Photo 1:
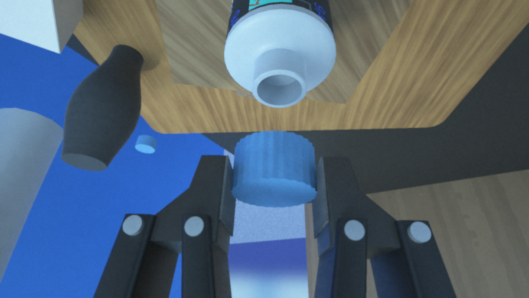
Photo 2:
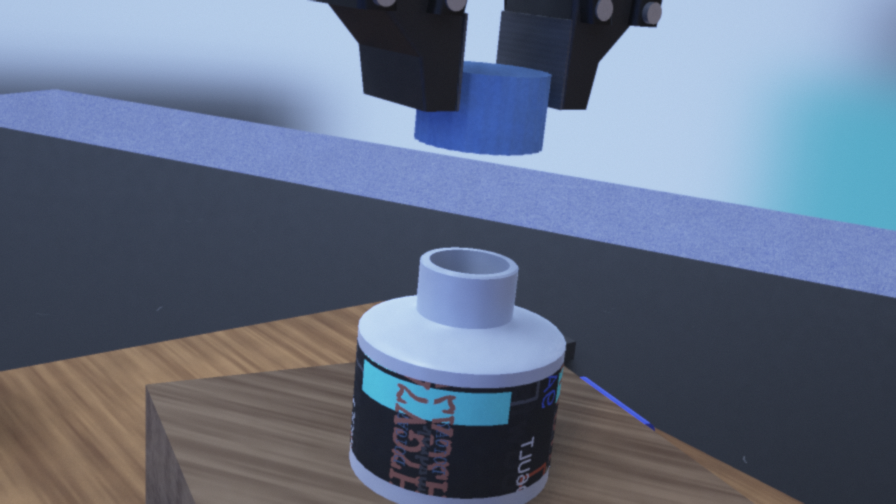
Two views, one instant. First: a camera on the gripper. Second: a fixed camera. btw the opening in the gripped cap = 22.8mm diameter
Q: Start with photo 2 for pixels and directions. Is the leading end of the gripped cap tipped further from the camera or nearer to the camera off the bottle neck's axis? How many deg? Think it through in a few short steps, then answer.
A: Leading end at (478, 142)
10 mm back along its center line: (483, 94)
If it were straight, that would be at (483, 94)
The difference has a component of 0.0 px nearer to the camera
At about 0.58 px/mm, that's 0.0 / 0.58 = 0.0 mm
Its back end leans asin(0.0 / 10) = 0° that way
So: 0°
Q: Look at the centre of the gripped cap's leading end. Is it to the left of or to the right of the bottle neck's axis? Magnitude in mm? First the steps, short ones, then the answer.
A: Leading end at (478, 142), bottle neck at (469, 261)
Gap along the axis ≈ 26.7 mm
Pushed straight on, it lands at (465, 263)
Its miss has a component of 3.6 px to the left
Scale that way ≈ 4.57 px/mm
Offset = 3.6 / 4.57 = 0.8 mm
So: Left, 0.8 mm
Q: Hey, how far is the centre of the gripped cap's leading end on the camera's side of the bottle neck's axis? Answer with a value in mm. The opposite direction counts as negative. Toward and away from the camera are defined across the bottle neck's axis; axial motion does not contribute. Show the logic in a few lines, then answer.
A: Photo 2: leading end at (478, 142), bottle neck at (469, 261)
Photo 1: leading end at (274, 151), bottle neck at (279, 91)
Let g be the gap along the axis, d the offset away from photo 2's camera, and s the offset to the right in photo 2
s ≈ -0.8 mm
In photo 2 it looks 25.0 mm out along the axis: 0.96 g + 0.29 d = 25.0
In photo 1 it looks 20.5 mm out along the axis: 0.75 g - 0.5 d + 0.43 s = 20.5
Solving: g = 26.6 mm, d = -1.8 mm
So: 1.8
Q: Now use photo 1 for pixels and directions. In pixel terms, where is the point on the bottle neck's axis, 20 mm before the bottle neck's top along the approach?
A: (279, 134)
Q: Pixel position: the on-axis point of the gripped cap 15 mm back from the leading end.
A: (273, 193)
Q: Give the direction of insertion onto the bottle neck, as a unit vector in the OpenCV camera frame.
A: [0.03, -0.87, 0.50]
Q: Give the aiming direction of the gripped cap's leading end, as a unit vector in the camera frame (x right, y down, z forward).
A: [0.03, -0.87, 0.50]
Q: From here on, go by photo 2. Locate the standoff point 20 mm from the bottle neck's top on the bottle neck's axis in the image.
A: (478, 172)
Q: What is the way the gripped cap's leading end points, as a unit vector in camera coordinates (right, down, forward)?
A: [-0.09, 0.95, 0.28]
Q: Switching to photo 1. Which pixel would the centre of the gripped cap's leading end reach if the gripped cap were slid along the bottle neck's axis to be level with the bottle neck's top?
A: (275, 92)
